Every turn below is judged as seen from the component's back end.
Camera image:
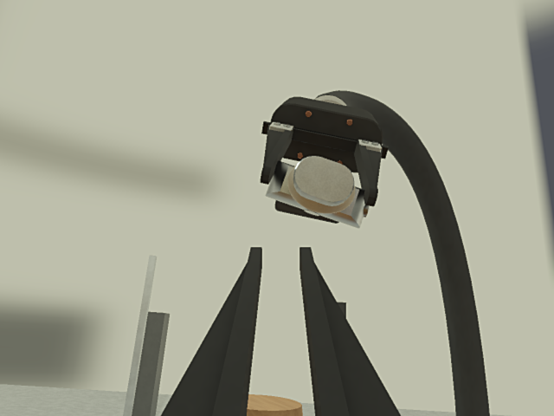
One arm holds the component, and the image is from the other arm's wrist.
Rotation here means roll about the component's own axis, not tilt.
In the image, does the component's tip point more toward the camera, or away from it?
toward
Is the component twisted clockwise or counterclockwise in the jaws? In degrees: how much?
7 deg counterclockwise
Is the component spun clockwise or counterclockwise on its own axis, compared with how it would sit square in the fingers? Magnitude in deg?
7 deg counterclockwise
